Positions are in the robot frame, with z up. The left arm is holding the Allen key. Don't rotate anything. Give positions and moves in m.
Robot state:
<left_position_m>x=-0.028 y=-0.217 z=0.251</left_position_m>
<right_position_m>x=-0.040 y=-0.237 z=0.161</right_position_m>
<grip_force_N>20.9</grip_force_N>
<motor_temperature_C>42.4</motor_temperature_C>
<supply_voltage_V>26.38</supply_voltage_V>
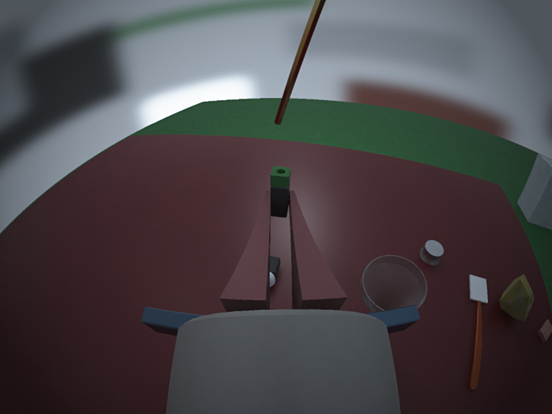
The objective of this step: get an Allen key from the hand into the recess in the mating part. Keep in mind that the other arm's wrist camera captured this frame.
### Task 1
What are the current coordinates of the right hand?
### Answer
x=-0.040 y=-0.237 z=0.161
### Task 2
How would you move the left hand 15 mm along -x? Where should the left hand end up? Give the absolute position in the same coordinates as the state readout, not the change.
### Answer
x=-0.043 y=-0.217 z=0.251
